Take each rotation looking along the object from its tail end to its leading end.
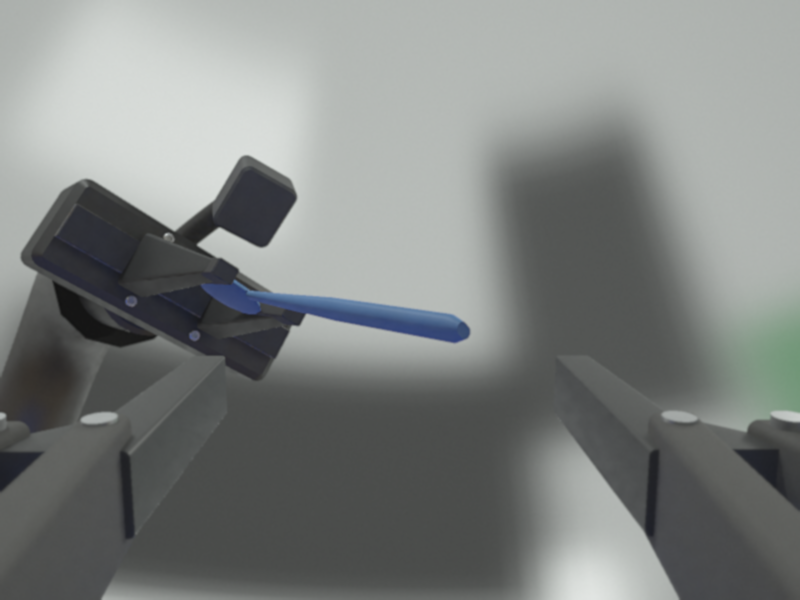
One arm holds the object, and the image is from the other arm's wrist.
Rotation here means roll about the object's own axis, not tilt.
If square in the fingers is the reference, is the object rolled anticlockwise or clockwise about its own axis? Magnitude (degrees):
anticlockwise, 11°
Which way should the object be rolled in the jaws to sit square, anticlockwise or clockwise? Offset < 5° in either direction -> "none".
clockwise
